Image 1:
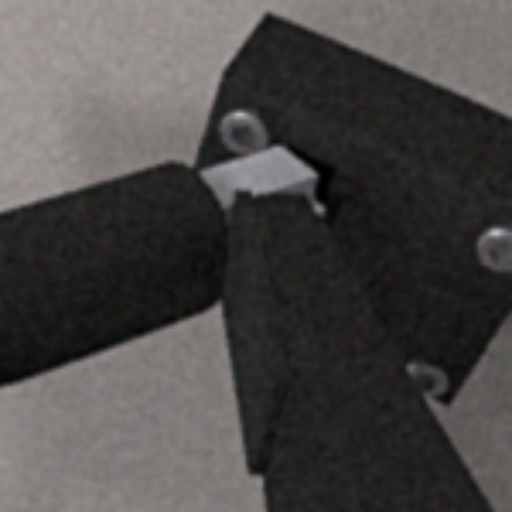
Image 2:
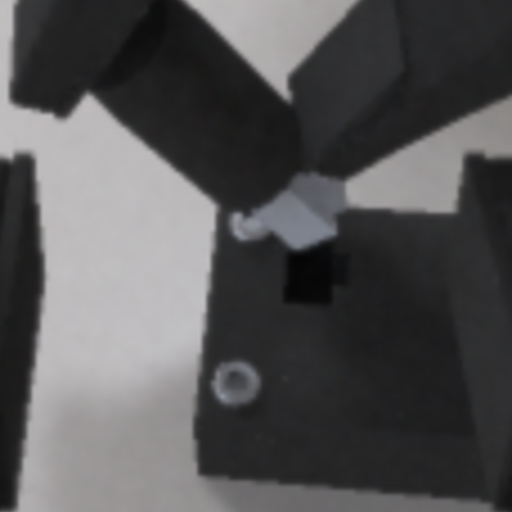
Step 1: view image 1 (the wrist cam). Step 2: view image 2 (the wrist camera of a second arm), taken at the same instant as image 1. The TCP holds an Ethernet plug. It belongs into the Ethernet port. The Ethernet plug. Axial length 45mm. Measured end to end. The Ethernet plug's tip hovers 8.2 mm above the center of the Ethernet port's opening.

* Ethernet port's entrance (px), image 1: [298, 192]
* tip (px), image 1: [291, 200]
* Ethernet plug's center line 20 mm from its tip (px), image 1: [152, 249]
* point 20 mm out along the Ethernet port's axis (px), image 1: [246, 289]
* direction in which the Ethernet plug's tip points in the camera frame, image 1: [0.87, -0.22, 0.45]
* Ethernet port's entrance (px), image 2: [309, 267]
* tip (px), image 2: [313, 208]
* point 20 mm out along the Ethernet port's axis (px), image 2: [314, 191]
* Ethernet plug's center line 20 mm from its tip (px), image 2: [236, 137]
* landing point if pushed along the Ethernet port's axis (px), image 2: [311, 238]
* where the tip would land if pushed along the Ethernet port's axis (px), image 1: [310, 164]

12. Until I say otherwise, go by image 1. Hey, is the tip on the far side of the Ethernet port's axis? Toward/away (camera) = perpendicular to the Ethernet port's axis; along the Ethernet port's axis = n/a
no

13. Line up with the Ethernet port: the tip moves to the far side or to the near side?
far side

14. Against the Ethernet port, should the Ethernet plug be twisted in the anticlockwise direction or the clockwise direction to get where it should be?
clockwise

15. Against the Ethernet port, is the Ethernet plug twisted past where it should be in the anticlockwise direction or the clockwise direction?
anticlockwise

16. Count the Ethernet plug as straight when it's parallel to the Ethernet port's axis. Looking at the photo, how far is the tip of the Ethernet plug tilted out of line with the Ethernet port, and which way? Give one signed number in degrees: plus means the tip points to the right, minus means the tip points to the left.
31.9°

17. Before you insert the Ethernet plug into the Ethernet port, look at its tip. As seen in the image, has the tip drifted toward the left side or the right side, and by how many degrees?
The right side, 31.9 degrees
